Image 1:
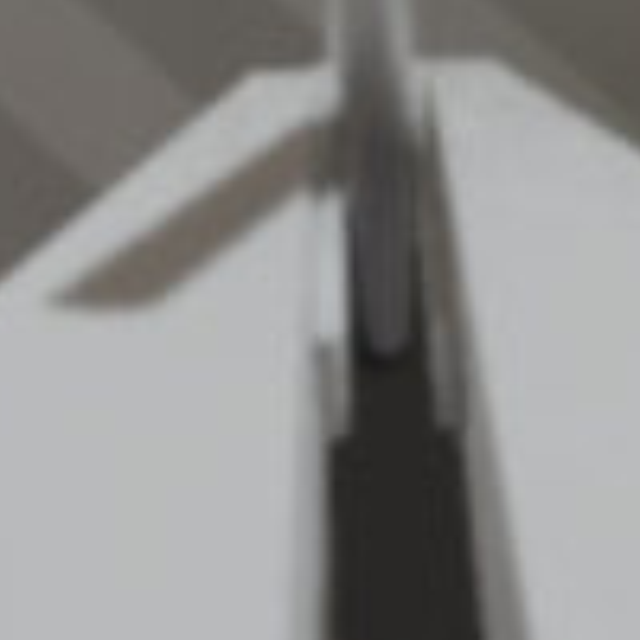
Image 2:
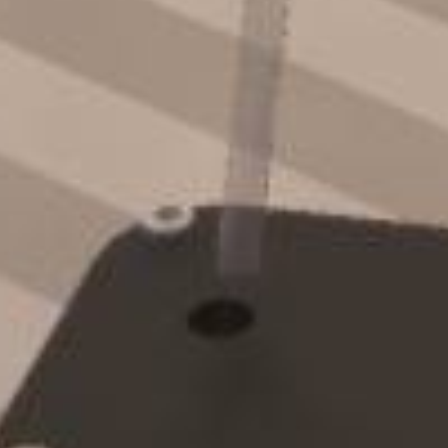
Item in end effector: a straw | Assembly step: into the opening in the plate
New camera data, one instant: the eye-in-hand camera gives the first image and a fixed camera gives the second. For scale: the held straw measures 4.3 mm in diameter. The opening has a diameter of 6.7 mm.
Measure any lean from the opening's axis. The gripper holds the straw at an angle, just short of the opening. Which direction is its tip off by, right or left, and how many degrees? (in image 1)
Left, 6 degrees

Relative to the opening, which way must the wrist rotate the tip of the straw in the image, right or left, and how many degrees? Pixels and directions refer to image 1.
Right, 6 degrees

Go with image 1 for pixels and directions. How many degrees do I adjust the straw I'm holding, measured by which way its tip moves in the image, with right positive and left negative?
6°

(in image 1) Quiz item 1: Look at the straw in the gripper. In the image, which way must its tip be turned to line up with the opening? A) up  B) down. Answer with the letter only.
A

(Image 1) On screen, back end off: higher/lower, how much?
Higher, 3°

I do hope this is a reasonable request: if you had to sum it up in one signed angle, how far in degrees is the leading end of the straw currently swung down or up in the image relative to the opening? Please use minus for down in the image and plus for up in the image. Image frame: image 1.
-3°

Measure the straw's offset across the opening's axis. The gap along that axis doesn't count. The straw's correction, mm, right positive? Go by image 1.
-1.7 mm
